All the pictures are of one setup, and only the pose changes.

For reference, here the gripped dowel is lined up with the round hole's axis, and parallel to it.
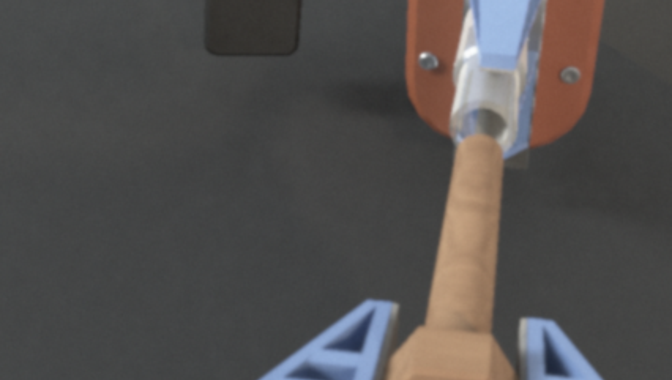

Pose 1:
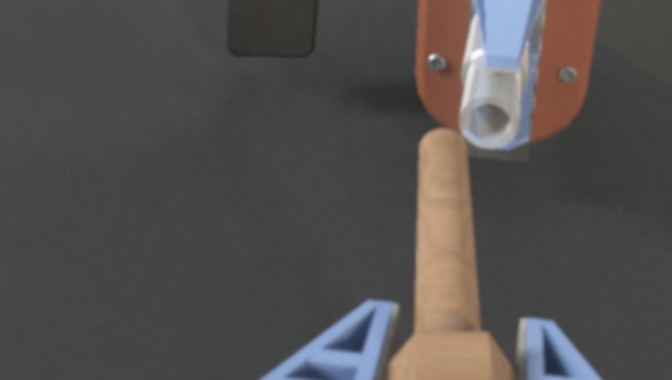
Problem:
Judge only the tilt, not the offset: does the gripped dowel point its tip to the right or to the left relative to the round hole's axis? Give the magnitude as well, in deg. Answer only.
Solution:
Left, 8°

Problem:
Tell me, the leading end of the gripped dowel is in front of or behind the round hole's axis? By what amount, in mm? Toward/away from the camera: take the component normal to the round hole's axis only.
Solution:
In front, 7.7 mm

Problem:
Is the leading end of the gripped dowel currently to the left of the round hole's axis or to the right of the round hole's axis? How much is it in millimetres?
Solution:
Left, 8.0 mm

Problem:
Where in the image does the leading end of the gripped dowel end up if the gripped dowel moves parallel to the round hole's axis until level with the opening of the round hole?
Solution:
(456, 84)

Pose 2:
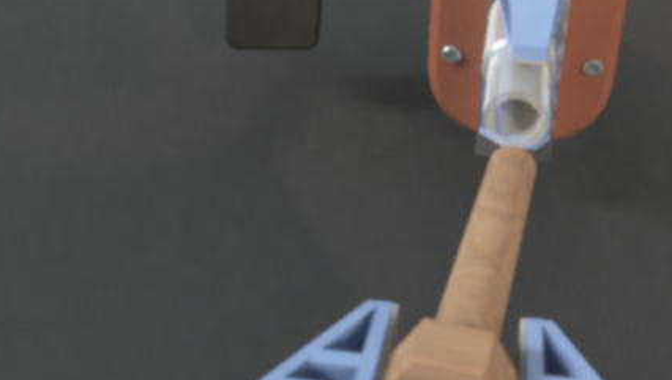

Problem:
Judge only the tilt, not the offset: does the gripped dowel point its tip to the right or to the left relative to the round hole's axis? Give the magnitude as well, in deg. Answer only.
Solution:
Right, 7°

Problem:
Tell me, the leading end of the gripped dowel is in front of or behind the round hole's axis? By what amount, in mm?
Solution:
Behind, 3.1 mm

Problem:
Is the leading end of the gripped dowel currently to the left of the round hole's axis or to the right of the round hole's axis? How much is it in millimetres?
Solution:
Left, 0.1 mm

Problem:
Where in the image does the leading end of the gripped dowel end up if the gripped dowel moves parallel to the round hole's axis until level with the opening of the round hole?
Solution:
(514, 134)

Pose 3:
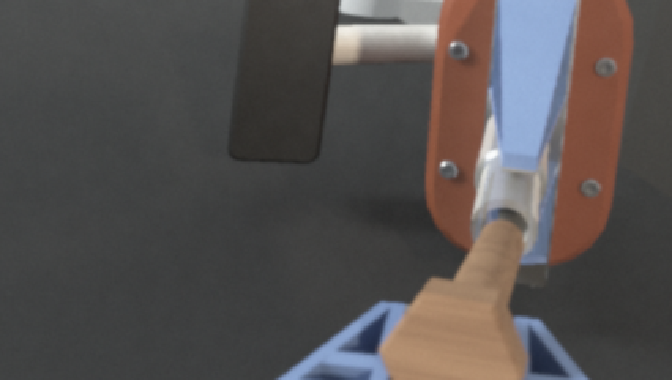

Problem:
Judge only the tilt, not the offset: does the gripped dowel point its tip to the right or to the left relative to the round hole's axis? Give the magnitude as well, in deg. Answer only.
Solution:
Right, 4°

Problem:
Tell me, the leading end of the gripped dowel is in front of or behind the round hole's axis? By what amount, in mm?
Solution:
Behind, 0.1 mm

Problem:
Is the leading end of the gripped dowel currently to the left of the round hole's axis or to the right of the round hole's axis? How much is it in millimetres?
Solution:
Left, 0.1 mm

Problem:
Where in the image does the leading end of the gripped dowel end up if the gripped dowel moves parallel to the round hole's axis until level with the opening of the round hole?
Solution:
(503, 230)

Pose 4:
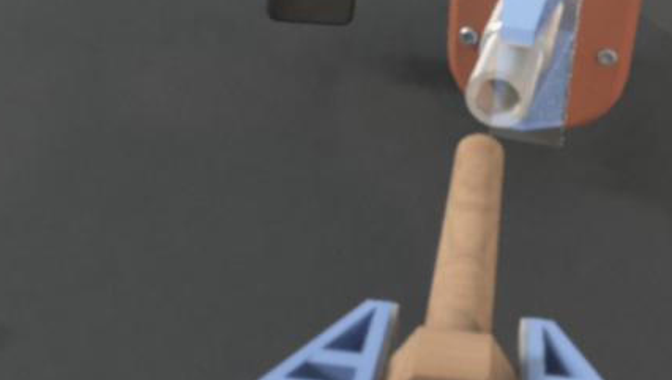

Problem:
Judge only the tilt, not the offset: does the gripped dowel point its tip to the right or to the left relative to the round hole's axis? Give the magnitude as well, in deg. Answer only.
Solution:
Left, 7°

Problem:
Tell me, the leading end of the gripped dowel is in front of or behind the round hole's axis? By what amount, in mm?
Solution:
Behind, 2.0 mm

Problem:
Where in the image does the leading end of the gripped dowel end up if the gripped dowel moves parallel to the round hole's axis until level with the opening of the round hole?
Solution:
(496, 108)

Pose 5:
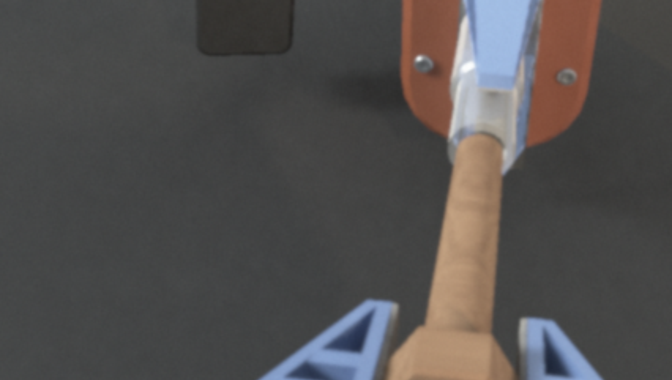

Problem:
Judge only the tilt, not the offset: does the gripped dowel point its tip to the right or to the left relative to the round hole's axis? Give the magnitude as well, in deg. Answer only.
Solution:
Right, 1°

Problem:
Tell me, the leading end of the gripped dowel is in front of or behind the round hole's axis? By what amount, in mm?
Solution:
In front, 3.8 mm

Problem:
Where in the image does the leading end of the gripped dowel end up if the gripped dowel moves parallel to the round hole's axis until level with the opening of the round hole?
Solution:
(481, 134)

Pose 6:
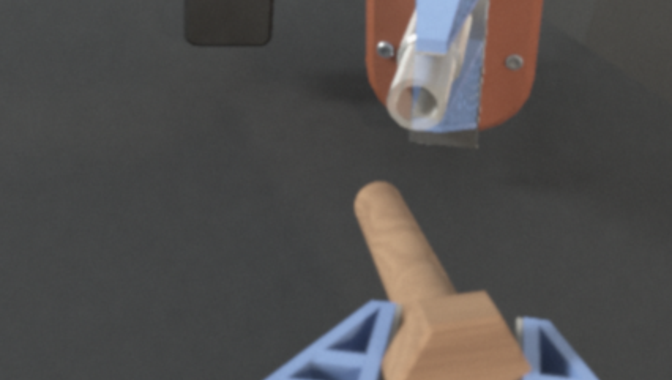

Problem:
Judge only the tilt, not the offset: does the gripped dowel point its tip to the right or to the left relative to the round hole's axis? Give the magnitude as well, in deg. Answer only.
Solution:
Left, 17°

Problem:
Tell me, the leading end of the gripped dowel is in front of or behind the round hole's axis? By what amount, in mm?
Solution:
Behind, 4.1 mm

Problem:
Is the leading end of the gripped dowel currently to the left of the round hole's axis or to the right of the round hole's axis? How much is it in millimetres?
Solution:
Left, 1.4 mm

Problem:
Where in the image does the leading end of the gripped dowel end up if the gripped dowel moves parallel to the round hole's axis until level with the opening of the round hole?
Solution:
(405, 118)

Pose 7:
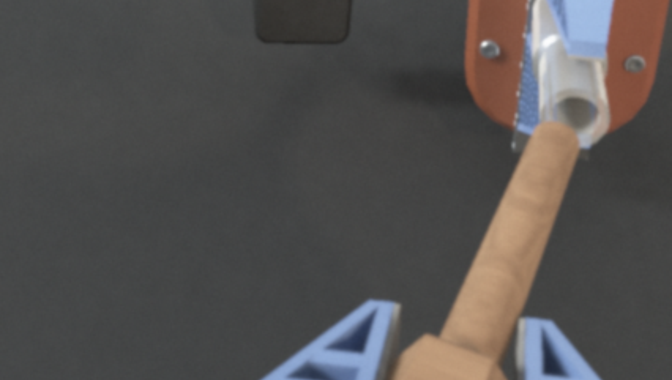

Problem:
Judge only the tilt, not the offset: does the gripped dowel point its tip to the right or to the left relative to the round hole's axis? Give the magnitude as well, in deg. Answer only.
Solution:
Right, 16°

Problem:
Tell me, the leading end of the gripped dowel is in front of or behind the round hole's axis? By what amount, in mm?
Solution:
In front, 1.7 mm

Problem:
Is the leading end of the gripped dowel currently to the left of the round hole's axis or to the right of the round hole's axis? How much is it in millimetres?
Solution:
Left, 3.4 mm

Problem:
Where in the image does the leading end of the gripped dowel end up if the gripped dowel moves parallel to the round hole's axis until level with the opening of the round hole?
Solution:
(555, 111)
